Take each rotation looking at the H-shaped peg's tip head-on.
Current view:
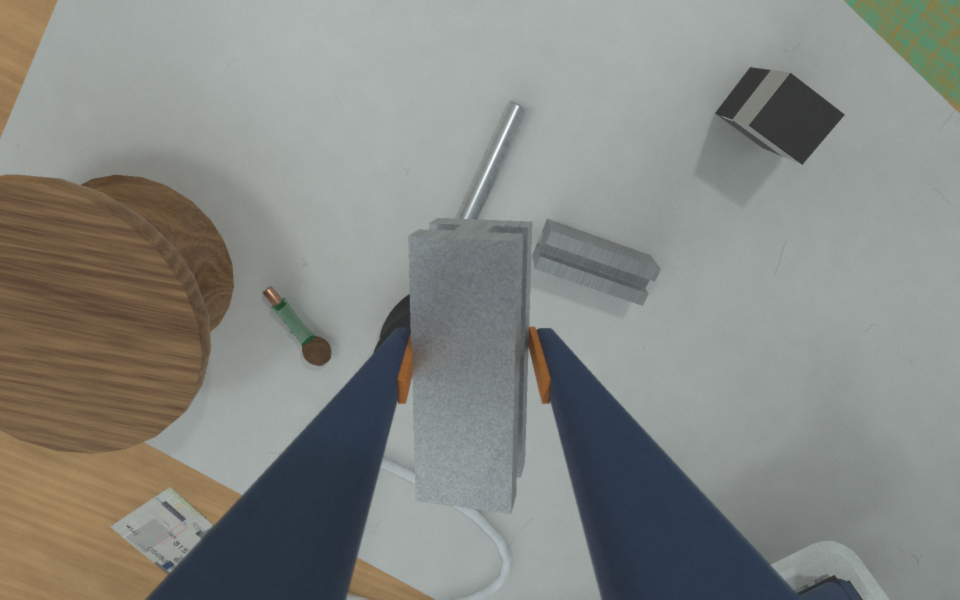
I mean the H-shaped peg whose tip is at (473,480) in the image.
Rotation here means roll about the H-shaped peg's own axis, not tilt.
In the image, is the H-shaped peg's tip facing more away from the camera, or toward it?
Away

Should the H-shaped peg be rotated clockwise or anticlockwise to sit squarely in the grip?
Clockwise
